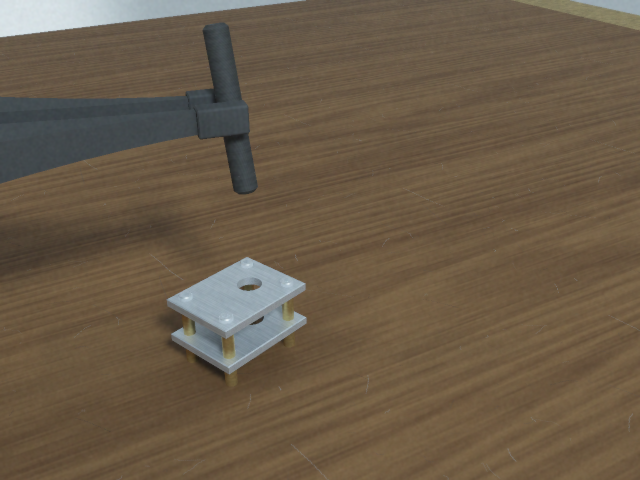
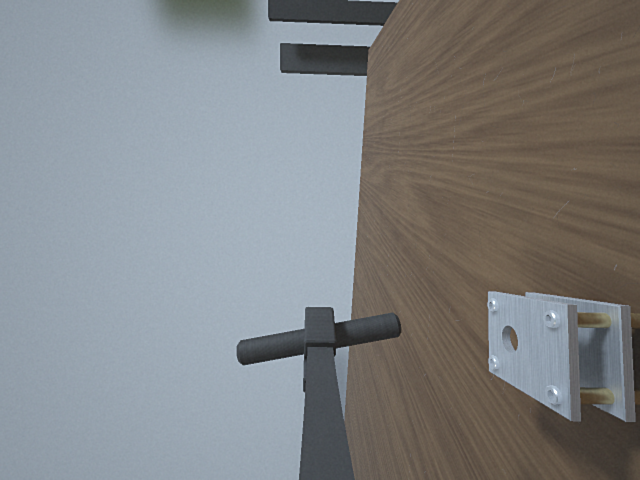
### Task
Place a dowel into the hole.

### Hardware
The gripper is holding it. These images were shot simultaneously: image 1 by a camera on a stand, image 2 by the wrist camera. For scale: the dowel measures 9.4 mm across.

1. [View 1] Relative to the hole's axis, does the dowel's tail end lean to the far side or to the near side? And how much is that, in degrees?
Far side, 10°
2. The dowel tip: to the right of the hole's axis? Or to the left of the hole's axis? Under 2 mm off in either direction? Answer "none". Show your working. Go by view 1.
Leading end at (246, 191), hole at (249, 284)
Gap along the axis ≈ 45.3 mm
Pushed straight in, it lands at (253, 292)
Its miss has a component of 3.0 px right
Scale that way ≈ 2.42 px/mm
Offset = 3.0 / 2.42 = 1.2 mm
=> none
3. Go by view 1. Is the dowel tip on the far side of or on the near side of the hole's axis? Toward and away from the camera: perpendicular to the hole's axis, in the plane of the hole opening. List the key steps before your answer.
View 1: leading end at (246, 191), hole at (249, 284)
View 2: leading end at (398, 324), hole at (509, 339)
Let g be the gap along the axis, d the offset away from view 1's camera, and s the offset to the right in view 1
s ≈ 1.3 mm
In view 1 it looks 35.1 mm out along the axis: 0.85 g + 0.52 d = 35.1
In view 2 it looks -4.9 mm across the axis (down is positive): 0.58 d - 0.82 s = -4.9
Solving: g = 45.3 mm, d = -6.6 mm
=> Near side
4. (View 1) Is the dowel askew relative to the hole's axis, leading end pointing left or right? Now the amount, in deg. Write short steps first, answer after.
Leading end at (246, 191)
50 mm back along its center line: (221, 59)
If it were straight, that would be at (238, 61)
The difference has a component of 16.5 px left
At about 2.84 px/mm, that's 16.5 / 2.84 = 5.8 mm
Its tail end leans asin(5.8 / 50) = 7° that way, so its leading end points right
=> Right, 7°
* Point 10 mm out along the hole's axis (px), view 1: (248, 263)
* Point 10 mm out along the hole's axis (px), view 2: (484, 338)
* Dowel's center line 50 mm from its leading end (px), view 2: (270, 347)
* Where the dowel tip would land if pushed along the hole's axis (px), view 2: (514, 326)
